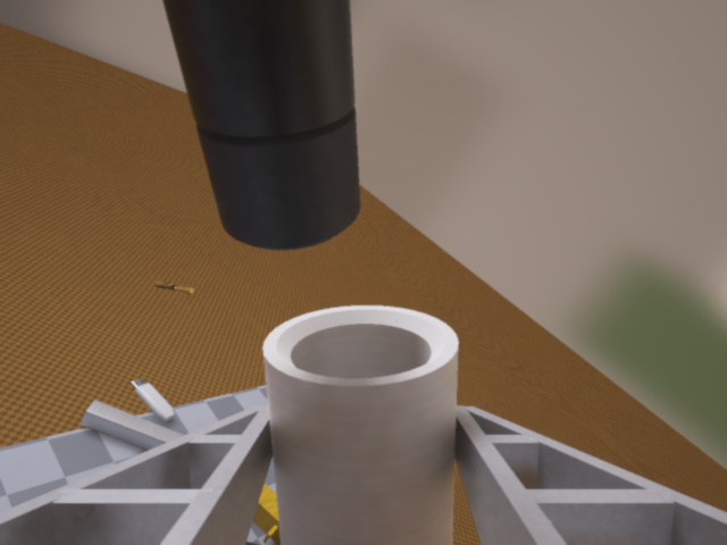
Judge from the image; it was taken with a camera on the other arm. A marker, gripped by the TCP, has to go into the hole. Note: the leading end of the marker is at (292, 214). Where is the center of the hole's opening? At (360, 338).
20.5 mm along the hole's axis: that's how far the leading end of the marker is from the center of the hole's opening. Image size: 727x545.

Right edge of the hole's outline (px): (430, 334)
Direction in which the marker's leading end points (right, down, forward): [0.04, 0.79, 0.62]
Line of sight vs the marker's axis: 59°
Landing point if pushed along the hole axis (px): (301, 353)

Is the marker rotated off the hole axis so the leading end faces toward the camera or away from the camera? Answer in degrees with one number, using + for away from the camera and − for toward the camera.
22

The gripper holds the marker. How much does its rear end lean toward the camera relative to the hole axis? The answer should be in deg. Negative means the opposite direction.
22

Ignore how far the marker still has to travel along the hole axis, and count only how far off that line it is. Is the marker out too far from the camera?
No

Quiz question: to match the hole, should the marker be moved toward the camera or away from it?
Away from it

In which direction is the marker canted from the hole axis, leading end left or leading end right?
Right

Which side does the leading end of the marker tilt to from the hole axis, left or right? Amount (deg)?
3° right
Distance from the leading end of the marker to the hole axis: 10.0 mm
